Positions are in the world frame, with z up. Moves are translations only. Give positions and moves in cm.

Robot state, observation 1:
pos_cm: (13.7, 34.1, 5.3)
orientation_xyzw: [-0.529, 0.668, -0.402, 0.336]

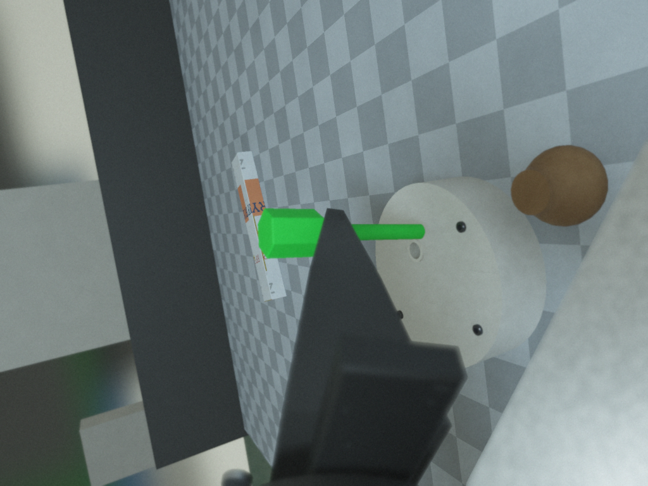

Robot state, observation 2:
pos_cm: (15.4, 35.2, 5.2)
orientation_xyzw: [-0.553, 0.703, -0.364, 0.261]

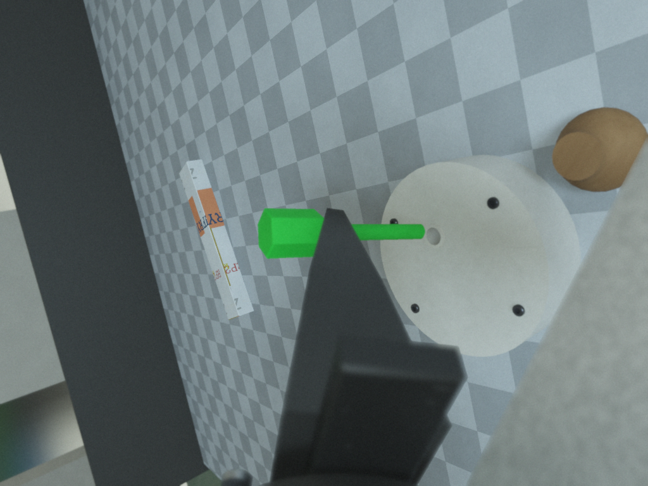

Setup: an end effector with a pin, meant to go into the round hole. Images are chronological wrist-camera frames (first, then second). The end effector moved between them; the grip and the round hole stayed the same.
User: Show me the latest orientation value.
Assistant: [-0.553, 0.703, -0.364, 0.261]
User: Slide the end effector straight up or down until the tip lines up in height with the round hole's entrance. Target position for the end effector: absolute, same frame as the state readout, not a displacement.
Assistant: (15.4, 35.2, 4.7)
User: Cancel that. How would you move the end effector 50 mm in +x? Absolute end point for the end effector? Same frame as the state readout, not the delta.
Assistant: (20.4, 35.2, 5.2)
